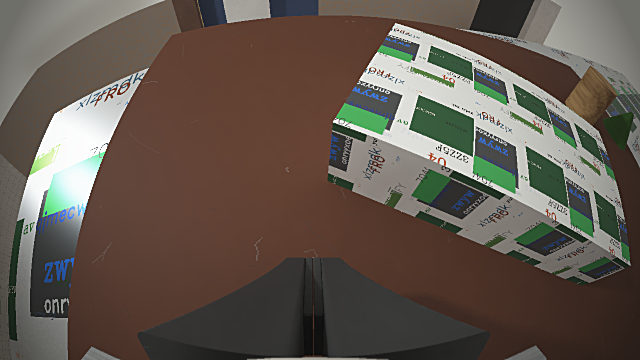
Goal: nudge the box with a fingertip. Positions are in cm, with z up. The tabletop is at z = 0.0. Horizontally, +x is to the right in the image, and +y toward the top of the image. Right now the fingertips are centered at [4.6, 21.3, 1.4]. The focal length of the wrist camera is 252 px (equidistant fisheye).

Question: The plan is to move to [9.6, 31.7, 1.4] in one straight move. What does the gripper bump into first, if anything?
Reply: The box

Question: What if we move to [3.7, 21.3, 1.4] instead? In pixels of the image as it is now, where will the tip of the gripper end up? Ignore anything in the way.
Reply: [286, 277]

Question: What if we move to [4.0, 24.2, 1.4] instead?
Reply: [297, 200]

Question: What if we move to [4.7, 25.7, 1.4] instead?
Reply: [316, 167]

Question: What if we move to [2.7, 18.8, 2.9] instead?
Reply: [240, 351]
